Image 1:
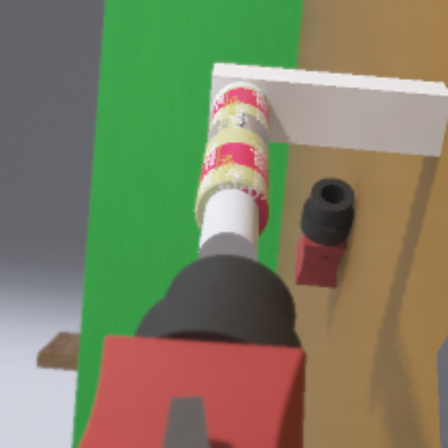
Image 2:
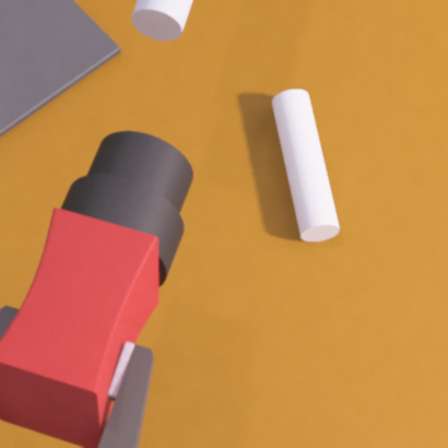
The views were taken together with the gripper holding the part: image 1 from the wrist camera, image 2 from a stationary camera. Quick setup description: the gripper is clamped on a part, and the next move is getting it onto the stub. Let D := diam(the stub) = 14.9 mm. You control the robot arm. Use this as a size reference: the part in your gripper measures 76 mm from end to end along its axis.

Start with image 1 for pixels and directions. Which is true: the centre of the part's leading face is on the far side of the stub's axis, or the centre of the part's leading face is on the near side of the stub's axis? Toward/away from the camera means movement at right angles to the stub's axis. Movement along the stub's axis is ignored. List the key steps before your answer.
Image 1: leading end at (229, 311), stub at (227, 259)
Image 2: leading end at (146, 161), stub at (156, 25)
Let g be the gap along the axis, d the offset away from image 1's camera, and s the offset to the right in image 1
s ≈ 1.5 mm
In image 1 it looks 10.6 mm out along the axis: 0.45 g + 0.89 d - 0.01 s = 10.6
In image 2 it looks 35.6 mm out along the axis: 0.84 g + 0.07 d + 0.53 s = 35.6
Solving: g = 42.2 mm, d = -9.4 mm
=> Near side
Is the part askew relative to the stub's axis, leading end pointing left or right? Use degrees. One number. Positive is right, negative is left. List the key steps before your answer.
Leading end at (229, 311)
30 mm back along its center line: (206, 403)
If it were straight, that would be at (223, 398)
The difference has a component of 16.1 px left
At about 5.78 px/mm, that's 16.1 / 5.78 = 2.8 mm
Its tail end leans asin(2.8 / 30) = 5° that way, so its leading end points right
=> 5
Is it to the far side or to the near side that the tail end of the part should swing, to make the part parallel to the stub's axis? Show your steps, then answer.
Leading end at (229, 311)
30 mm back along its center line: (206, 403)
If it were straight, that would be at (223, 398)
The difference has a component of 7.3 px to the far side
At about 4.76 px/mm, that's 7.3 / 4.76 = 1.5 mm
Its tail end leans asin(1.5 / 30) = 3° that way, so its leading end points to the near side
=> Near side
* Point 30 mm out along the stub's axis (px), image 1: (222, 320)
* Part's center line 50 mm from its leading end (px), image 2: (82, 316)
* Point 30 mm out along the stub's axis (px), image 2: (126, 112)
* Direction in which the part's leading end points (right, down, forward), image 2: [0.35, -0.76, 0.54]
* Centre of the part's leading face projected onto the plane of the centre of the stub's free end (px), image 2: (187, 36)
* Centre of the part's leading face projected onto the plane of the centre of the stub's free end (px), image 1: (236, 225)
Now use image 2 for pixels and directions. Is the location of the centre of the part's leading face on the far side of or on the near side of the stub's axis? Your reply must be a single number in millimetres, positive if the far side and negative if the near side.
0.3
